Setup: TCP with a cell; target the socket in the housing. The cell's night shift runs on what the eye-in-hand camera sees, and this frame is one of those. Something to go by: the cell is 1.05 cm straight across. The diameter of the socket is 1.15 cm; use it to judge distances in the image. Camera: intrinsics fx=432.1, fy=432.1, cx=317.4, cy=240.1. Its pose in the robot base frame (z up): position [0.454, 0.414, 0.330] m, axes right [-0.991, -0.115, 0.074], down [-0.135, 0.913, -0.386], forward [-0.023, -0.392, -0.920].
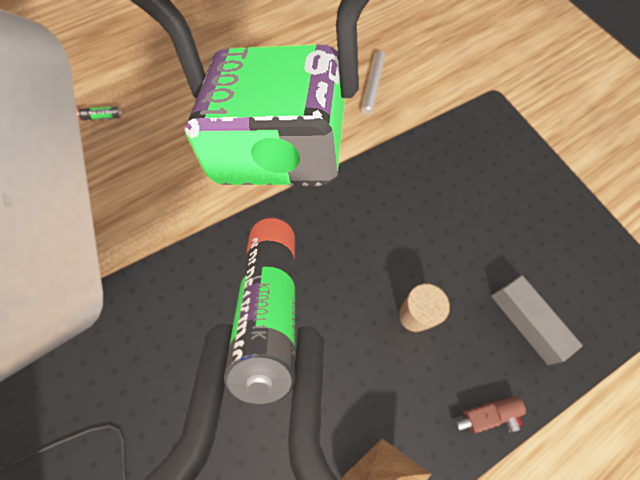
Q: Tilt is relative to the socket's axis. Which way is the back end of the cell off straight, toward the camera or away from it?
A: Toward the camera, by 28.1°.
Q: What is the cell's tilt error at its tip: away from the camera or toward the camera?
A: The tip is off by 28.1° away from the camera.
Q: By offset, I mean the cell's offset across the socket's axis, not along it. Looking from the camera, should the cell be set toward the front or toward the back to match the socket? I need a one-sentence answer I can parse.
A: It should be set toward the front.
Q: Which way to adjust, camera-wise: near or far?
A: Near.
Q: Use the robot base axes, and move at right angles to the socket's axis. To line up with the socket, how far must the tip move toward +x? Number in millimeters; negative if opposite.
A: 2
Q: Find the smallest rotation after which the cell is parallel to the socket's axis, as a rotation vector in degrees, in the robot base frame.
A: [-28, 1, -6]
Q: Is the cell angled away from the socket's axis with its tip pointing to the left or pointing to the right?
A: Left
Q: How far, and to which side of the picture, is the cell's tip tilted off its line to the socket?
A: 2.3° to the left
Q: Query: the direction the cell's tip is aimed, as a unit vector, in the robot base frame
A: [0.09, -0.79, -0.61]
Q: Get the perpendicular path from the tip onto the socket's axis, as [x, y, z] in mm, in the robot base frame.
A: [1.6, -2.1, 11.4]
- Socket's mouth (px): (275, 156)
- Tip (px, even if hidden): (272, 237)
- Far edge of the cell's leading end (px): (268, 255)
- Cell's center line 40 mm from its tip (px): (261, 362)
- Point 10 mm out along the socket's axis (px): (268, 189)
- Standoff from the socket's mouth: 15 mm
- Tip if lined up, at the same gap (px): (264, 206)
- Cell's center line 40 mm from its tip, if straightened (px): (238, 415)
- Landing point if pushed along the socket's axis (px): (281, 189)
